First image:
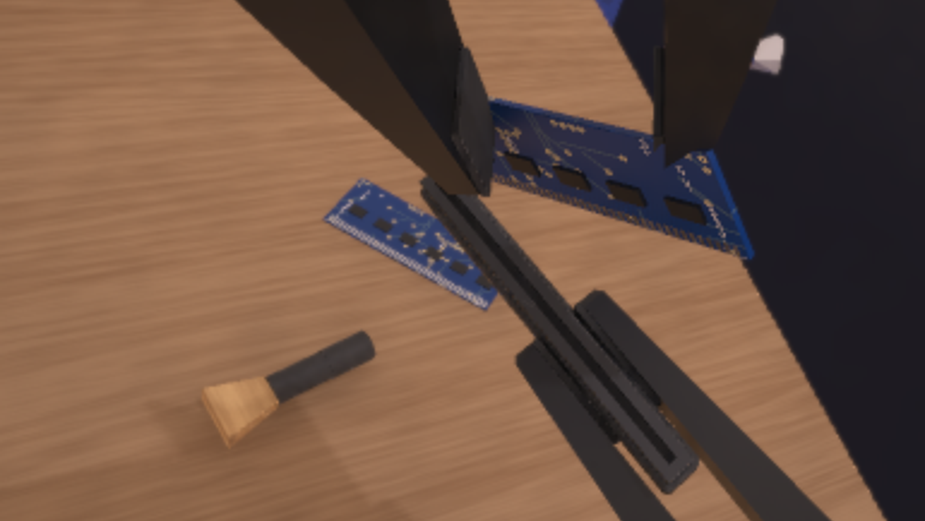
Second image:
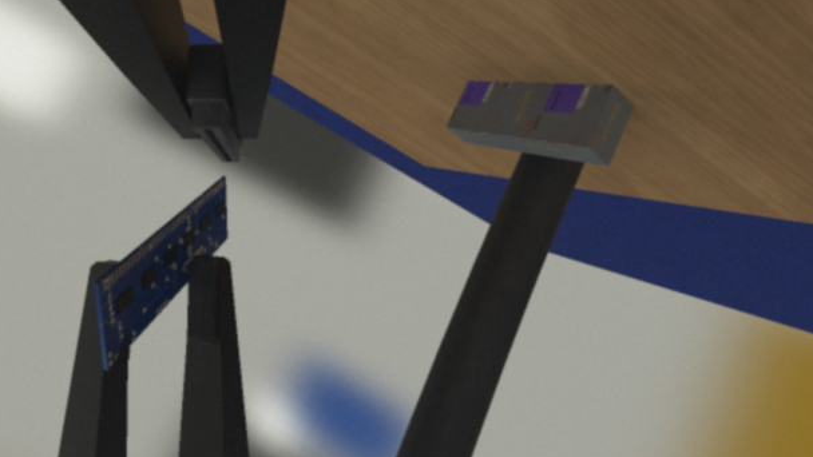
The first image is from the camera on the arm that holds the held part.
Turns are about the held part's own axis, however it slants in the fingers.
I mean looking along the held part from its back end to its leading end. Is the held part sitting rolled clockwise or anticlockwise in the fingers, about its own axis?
Clockwise

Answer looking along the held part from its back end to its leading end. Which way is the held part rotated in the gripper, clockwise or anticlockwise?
Clockwise
